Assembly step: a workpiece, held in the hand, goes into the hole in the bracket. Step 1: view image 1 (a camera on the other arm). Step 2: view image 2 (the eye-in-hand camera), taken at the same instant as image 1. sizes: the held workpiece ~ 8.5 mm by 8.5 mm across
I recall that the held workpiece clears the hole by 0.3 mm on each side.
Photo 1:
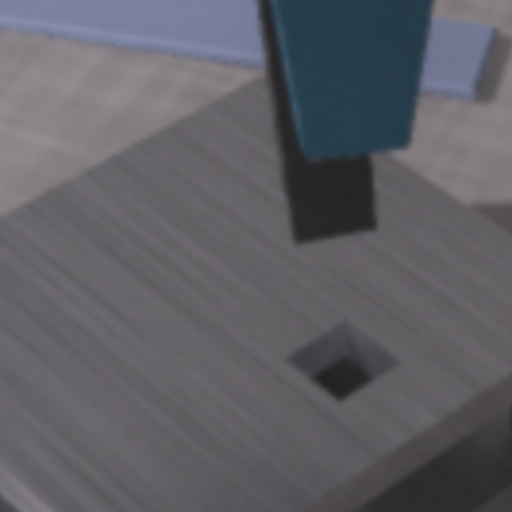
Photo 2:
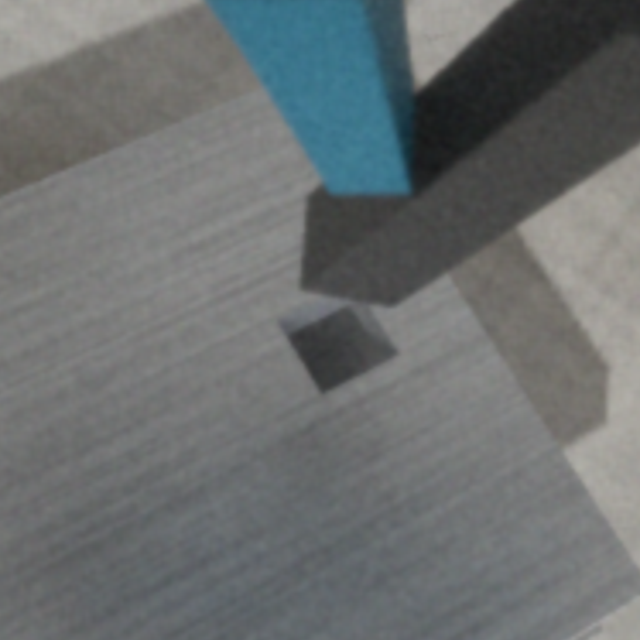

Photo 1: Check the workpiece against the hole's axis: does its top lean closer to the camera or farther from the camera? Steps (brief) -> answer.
Leading end at (328, 205)
10 mm back along its center line: (323, 152)
If it were straight, that would be at (329, 128)
The difference has a component of 19.4 px closer to the camera
At about 6.28 px/mm, that's 19.4 / 6.28 = 3.1 mm
Its top leans asin(3.1 / 10) = 18° that way, so its leading end points farther from the camera
Answer: Closer

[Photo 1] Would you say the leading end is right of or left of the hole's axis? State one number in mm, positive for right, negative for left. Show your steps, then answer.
Leading end at (328, 205), hole at (342, 360)
Gap along the axis ≈ 21.5 mm
Pushed straight in, it lands at (327, 356)
Its miss has a component of 15.1 px left
Scale that way ≈ 9.14 px/mm
Offset = 15.1 / 9.14 = 1.7 mm
Answer: -1.7

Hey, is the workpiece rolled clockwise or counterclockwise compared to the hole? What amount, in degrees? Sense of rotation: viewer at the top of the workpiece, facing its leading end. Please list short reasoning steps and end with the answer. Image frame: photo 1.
Across its leading end, its midline runs from (293, 212) to (363, 199)
Matched to the hole, that would run from (302, 227) to (354, 184)
So it's rolled about 32° clockwise
Answer: 32° clockwise
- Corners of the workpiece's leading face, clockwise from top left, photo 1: (287, 183), (357, 170), (370, 228), (299, 242)
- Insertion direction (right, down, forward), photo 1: [0.05, 0.70, 0.71]
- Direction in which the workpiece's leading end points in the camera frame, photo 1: [0.13, 0.45, 0.88]
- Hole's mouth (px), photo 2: (338, 337)
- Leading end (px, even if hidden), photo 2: (347, 255)
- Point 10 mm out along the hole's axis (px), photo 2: (346, 295)
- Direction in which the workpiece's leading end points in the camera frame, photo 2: [-0.47, 0.21, 0.85]
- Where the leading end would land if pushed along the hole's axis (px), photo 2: (328, 350)
